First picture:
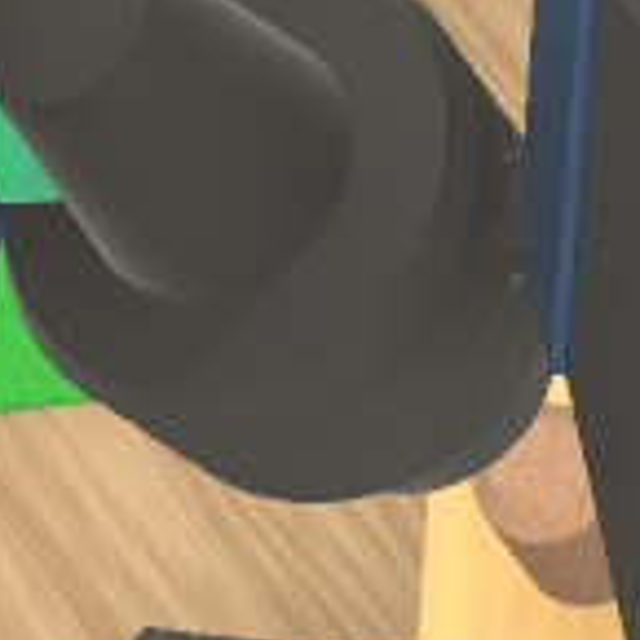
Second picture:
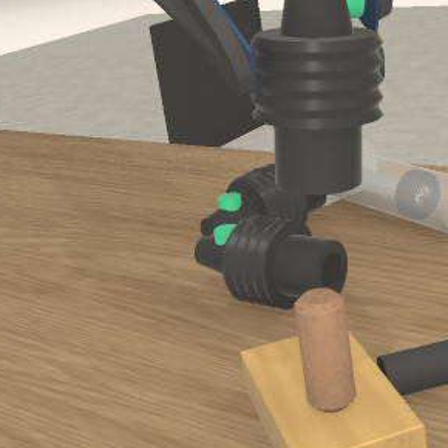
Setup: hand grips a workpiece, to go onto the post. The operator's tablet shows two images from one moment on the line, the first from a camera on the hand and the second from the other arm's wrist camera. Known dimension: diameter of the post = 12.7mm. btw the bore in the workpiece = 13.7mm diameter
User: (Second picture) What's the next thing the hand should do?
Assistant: Tilt the workpiece's top 6° left and 2° to the near side, pivoting on its lower end. Move the workpiece 3.8 mm left and 1.1 mm to the near side. Then slide it straight on.
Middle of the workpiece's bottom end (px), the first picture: (419, 356)
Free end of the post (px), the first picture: (539, 465)
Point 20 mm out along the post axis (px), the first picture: (496, 394)
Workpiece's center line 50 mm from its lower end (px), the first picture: (109, 61)
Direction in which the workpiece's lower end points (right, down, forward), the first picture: [0.39, 0.51, 0.77]
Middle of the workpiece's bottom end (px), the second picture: (318, 181)
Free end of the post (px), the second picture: (318, 296)
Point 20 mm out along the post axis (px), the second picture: (308, 221)
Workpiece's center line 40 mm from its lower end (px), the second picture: (316, 16)
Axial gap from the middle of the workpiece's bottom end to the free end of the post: 29.5 mm
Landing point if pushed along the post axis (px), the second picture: (332, 292)
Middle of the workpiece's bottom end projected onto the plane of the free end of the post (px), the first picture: (493, 466)
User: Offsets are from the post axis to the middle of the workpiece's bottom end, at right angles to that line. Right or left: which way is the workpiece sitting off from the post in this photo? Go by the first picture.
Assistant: left
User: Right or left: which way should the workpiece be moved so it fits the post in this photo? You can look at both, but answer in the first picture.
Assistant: right
